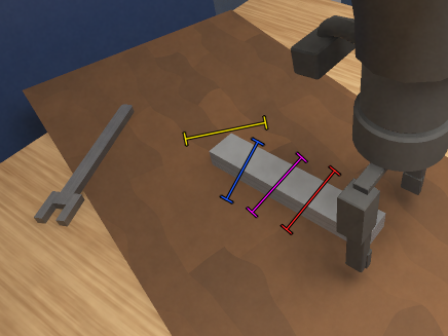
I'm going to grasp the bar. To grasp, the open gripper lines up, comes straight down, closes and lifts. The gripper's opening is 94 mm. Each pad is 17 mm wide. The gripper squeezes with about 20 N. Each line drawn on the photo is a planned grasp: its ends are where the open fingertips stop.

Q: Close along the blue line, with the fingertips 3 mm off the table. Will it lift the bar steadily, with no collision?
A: No
